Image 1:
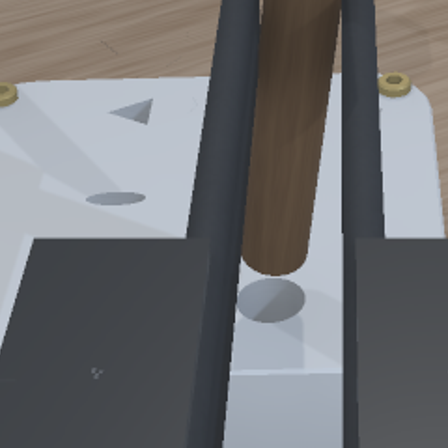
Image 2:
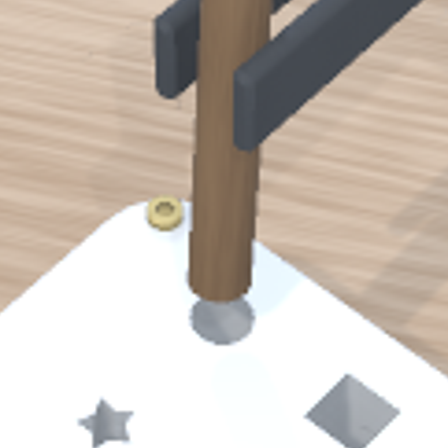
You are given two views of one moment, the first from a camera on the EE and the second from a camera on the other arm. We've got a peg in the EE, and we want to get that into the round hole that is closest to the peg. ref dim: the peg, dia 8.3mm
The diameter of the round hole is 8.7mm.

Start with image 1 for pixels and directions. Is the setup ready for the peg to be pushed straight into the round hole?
No. Tilt the peg's tail end 7° left and 12° to the far side, pivoting on its tip. Move the peg 0.0007 m left. Then guide it straight in.
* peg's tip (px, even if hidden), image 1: [273, 252]
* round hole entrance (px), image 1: [270, 299]
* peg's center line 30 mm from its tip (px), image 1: [294, 70]
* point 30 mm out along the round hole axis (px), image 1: [257, 94]
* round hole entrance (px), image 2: [222, 318]
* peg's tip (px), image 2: [219, 284]
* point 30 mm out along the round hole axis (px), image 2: [227, 181]
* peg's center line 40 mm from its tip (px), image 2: [234, 33]
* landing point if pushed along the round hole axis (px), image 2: [218, 315]
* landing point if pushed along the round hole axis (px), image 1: [276, 299]
